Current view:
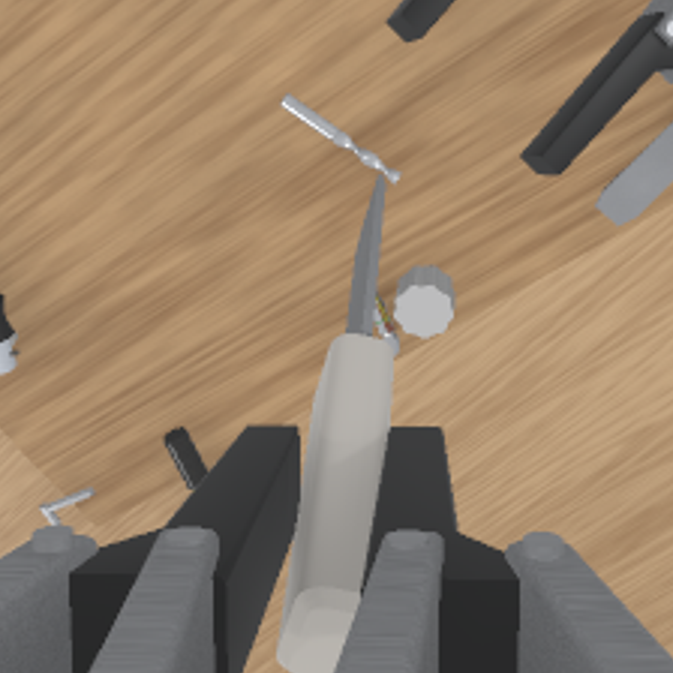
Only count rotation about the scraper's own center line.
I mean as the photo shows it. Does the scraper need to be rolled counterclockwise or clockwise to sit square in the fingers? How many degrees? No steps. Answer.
Counterclockwise, 16 degrees

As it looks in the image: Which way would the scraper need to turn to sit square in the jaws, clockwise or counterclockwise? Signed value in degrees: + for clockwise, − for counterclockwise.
-16
